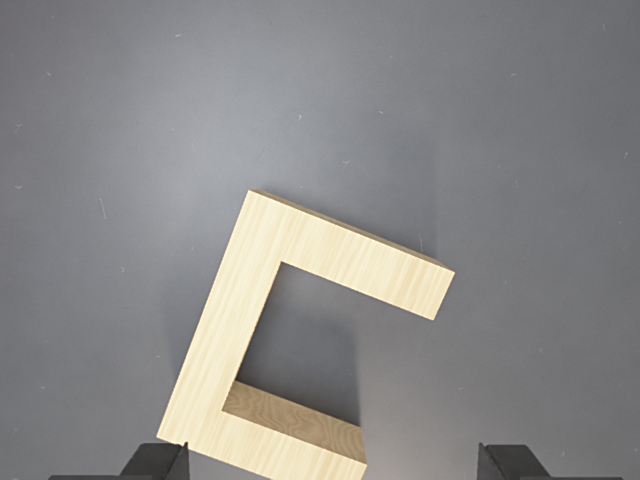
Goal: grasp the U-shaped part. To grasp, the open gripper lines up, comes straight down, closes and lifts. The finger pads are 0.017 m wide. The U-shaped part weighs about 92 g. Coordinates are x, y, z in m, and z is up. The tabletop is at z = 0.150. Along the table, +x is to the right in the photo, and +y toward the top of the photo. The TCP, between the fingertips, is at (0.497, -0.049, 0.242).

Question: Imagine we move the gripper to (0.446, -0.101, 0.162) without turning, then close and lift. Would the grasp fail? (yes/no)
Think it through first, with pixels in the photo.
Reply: Open fingertips: (142, 454) and (304, 454)
Their height above the table: 0.012 m
Way in: a finger hits the U-shaped part at (304, 459).
Answer: yes

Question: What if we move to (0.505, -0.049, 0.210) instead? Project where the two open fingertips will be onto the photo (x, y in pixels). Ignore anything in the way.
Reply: (243, 407) and (467, 407)

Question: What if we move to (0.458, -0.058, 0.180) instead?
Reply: (144, 387) and (329, 387)
